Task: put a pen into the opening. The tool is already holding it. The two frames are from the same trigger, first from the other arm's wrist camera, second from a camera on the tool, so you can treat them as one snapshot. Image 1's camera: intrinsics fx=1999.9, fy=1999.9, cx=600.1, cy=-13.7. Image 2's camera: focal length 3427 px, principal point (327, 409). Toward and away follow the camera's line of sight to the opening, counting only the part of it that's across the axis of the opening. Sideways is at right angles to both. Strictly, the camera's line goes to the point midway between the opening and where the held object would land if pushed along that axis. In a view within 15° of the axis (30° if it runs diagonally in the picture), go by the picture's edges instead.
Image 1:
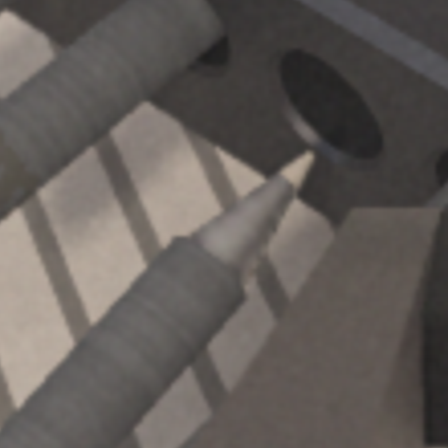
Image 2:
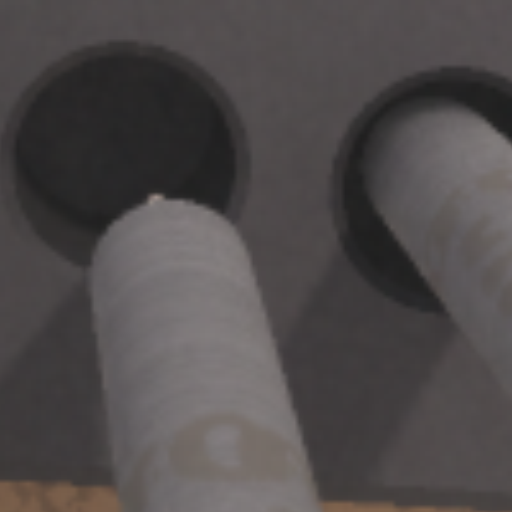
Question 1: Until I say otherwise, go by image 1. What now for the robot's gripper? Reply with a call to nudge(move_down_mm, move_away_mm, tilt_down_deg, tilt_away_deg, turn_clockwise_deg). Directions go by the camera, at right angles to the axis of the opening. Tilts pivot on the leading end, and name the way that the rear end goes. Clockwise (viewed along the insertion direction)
nudge(-2.5, -0.4, -5, -6, 0)
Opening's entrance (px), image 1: (325, 110)
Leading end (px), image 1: (310, 155)
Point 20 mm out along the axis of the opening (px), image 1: (195, 228)
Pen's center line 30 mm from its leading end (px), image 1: (121, 368)
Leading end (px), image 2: (155, 204)
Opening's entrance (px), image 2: (124, 167)
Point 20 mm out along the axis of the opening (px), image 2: (134, 210)
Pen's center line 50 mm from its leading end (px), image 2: (211, 469)
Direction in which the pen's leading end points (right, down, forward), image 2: [-0.11, -0.33, 0.94]
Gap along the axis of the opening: 4.7 mm
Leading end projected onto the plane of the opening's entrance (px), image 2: (152, 194)
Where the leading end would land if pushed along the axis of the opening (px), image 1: (339, 128)

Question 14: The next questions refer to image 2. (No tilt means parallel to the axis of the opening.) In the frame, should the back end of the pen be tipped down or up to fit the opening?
up

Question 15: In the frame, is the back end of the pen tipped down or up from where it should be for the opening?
down
